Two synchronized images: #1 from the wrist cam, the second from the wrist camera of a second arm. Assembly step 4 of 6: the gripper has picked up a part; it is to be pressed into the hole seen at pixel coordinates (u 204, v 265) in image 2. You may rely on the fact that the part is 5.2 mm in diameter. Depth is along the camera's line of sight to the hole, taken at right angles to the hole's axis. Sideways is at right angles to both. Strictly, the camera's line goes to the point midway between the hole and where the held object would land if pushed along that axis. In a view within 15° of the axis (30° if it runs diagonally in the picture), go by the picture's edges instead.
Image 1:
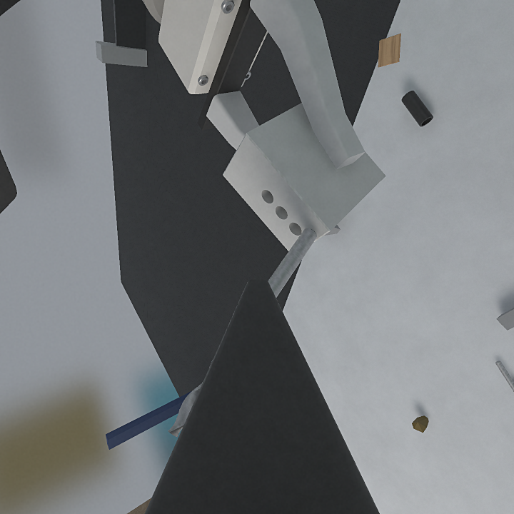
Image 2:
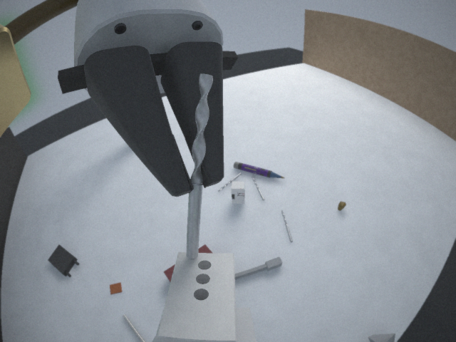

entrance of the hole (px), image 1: [295, 229]
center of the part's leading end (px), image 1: [310, 232]
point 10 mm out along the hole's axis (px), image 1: [278, 243]
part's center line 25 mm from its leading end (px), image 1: [273, 287]
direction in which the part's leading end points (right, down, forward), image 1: [0.54, -0.72, 0.43]
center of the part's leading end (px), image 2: [192, 256]
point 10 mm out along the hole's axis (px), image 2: [202, 247]
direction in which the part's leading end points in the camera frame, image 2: [-0.10, 0.98, 0.19]
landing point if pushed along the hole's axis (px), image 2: [192, 257]
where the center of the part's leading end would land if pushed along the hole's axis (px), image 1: [311, 231]

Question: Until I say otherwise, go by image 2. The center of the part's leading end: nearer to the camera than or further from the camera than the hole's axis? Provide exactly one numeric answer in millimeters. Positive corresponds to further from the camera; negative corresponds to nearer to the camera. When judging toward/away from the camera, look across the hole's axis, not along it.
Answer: 5.4

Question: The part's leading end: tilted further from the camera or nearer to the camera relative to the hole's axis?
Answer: nearer

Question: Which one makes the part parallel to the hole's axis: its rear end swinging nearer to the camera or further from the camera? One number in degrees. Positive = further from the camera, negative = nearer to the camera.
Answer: -9

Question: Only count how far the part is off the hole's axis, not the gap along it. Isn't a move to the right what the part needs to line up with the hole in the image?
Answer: Yes

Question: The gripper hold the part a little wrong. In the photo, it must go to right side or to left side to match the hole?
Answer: Right side

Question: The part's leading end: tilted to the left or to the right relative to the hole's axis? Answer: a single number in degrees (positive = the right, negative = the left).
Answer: -8

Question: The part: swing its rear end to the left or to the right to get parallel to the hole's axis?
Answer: left

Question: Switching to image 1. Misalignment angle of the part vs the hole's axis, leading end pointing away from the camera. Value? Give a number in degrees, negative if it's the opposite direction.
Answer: -7
